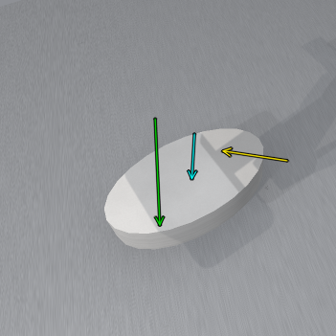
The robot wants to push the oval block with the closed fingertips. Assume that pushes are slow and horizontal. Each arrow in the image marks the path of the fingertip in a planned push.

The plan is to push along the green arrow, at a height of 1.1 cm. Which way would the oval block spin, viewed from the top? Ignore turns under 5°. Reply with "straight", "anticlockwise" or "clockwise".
anticlockwise
